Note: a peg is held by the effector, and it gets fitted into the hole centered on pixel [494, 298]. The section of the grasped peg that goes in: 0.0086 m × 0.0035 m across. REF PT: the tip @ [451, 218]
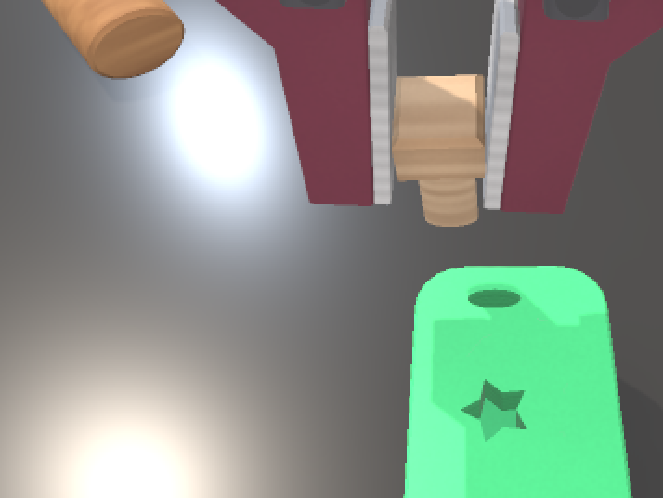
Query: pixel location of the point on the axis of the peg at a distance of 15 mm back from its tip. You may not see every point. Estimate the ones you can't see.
[445, 166]
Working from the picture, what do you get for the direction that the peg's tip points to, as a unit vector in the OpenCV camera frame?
[0.05, 0.54, 0.84]
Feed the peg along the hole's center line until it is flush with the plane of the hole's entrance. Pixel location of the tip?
[454, 265]
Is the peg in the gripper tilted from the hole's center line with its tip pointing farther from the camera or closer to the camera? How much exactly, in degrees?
10 deg farther
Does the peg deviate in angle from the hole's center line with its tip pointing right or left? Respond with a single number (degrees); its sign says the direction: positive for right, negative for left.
+1
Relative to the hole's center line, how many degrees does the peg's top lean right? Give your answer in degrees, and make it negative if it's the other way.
-1
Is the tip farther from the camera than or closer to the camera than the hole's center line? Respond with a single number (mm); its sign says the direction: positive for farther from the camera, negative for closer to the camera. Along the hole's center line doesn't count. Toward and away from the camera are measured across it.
+7.1
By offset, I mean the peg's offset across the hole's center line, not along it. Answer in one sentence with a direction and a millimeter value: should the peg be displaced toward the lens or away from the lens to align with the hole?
It should be displaced 7.1 mm toward the lens.
